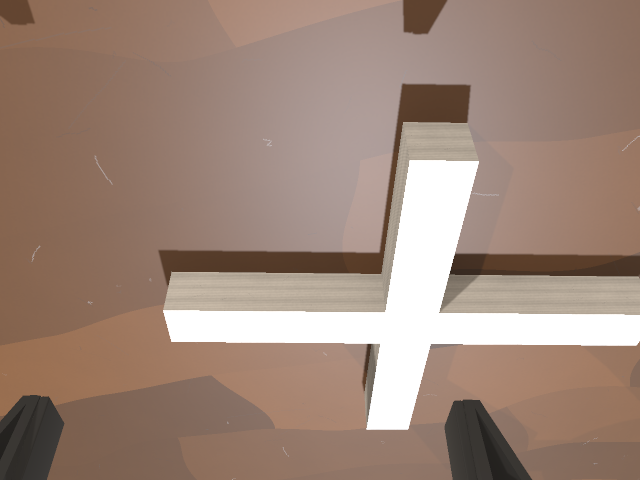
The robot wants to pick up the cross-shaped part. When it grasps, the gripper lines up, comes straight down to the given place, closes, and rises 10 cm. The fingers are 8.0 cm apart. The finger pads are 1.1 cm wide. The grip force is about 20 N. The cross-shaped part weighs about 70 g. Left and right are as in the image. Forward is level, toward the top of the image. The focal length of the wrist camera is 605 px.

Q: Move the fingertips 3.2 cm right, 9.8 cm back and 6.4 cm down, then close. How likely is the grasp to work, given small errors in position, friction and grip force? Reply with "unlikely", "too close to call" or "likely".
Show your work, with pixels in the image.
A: Open fingertips: [265, 386] and [467, 388]
Their height above the table: 0.9 cm
Way in: clear.
The fingers overlap it by 0.8 cm from their tips.
Width at the pads: 1.7 cm
Once gripped, the pads press on it head-on.
Weight: about 70 g
Center of mass: [406, 309], 4.9 cm horizontally from the middle of where it's gripped
The pads can hold that.
Answer: likely
